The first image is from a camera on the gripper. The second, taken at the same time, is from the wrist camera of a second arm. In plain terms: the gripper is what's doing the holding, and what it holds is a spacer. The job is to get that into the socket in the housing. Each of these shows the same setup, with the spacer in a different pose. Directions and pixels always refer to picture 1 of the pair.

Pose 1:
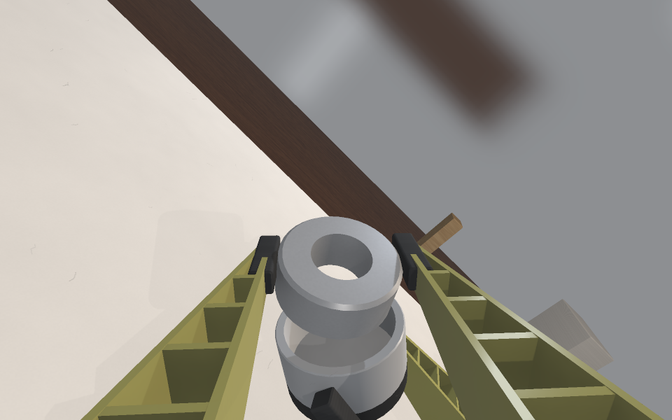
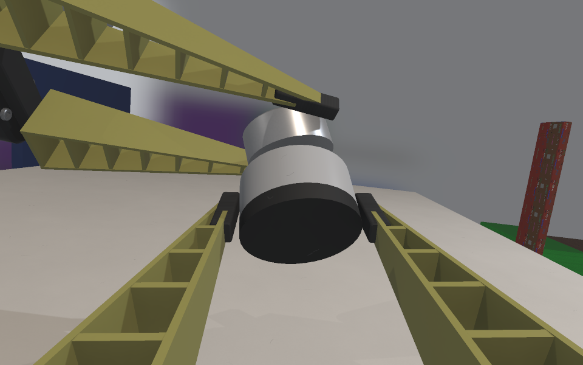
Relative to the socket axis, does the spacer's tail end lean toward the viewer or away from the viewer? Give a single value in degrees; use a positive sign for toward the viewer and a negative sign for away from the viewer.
13.8
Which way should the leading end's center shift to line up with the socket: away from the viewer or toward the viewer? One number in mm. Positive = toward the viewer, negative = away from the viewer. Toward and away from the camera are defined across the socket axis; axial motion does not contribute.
0.0
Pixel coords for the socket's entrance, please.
[339, 321]
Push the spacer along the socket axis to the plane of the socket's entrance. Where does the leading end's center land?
[339, 321]

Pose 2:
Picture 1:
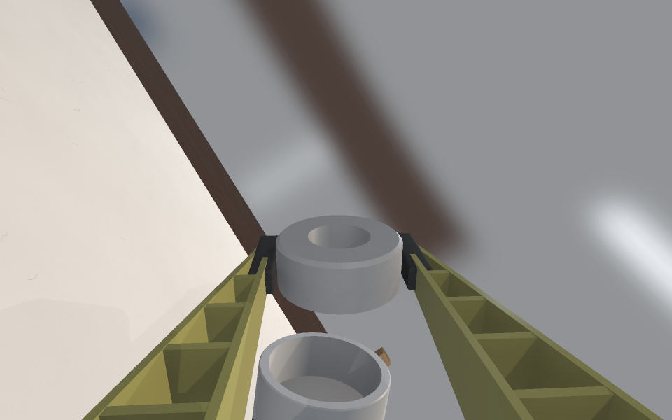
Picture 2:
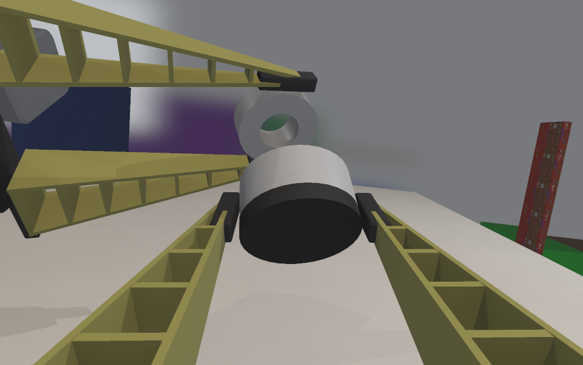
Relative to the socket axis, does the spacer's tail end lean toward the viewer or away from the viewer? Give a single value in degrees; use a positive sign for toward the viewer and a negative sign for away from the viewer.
10.5
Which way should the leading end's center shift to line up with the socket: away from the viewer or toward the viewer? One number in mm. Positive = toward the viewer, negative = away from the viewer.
-4.0
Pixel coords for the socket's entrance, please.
[325, 364]
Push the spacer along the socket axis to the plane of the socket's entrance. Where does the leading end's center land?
[324, 371]
